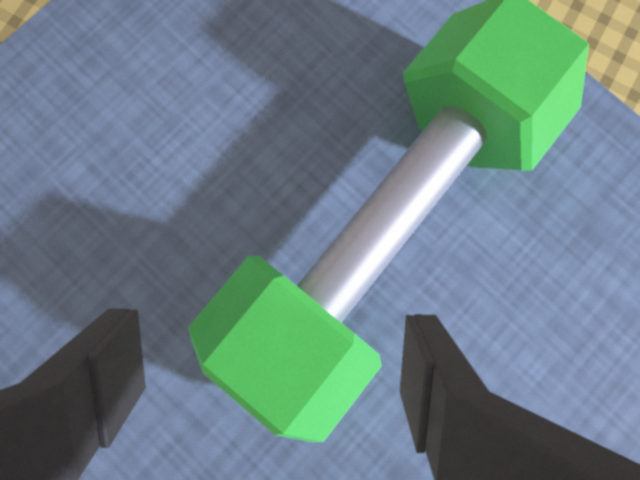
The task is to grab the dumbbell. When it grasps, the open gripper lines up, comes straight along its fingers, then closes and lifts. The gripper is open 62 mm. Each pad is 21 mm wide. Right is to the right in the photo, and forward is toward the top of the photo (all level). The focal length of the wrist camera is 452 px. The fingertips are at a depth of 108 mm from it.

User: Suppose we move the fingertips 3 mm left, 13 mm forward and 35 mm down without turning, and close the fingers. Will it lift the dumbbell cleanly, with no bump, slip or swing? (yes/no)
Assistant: no

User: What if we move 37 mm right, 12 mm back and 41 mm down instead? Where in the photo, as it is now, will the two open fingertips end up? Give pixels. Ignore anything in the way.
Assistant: (303, 375) and (493, 378)

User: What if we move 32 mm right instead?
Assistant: (277, 349) and (535, 353)
